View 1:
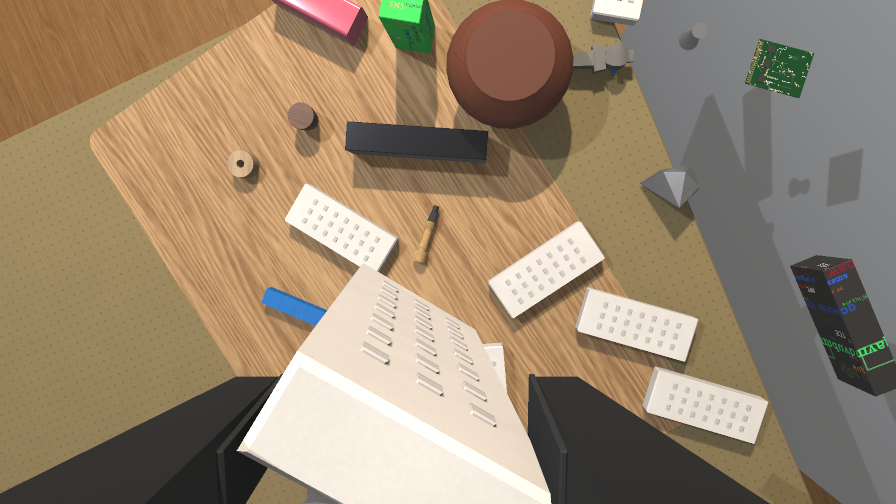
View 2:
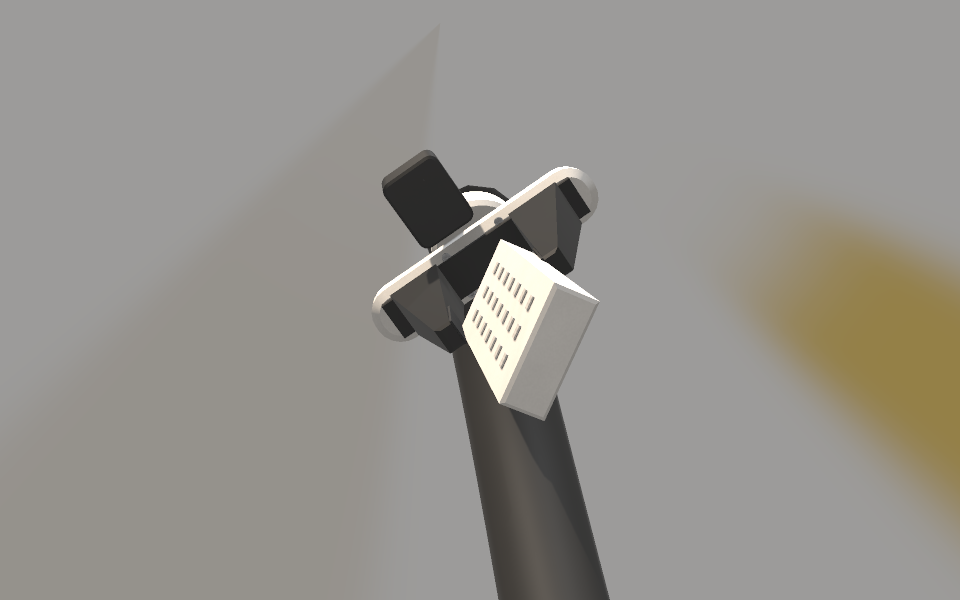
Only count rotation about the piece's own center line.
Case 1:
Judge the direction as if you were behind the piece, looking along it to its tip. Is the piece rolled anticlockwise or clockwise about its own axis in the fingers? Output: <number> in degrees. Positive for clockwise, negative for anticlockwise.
+32
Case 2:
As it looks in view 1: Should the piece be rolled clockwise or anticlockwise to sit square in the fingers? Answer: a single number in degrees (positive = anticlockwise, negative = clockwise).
+32
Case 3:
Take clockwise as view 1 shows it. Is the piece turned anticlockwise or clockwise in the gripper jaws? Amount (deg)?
clockwise, 32 degrees
